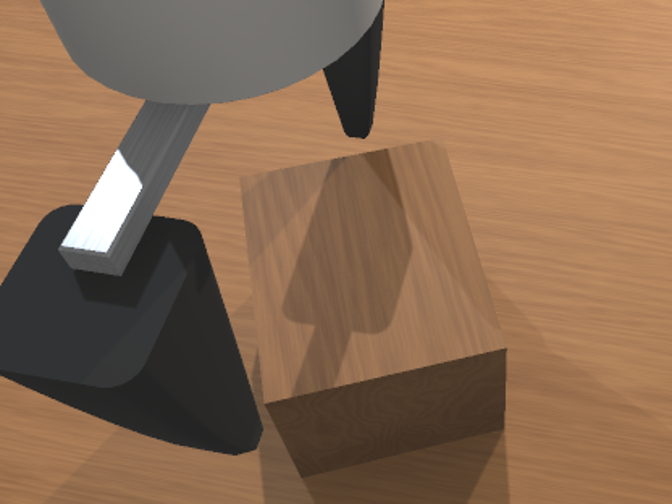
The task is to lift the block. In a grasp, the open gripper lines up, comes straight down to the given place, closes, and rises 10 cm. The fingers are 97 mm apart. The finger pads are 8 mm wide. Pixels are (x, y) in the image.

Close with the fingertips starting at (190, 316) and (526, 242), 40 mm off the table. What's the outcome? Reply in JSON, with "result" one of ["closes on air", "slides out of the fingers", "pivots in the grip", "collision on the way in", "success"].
{"result": "success"}
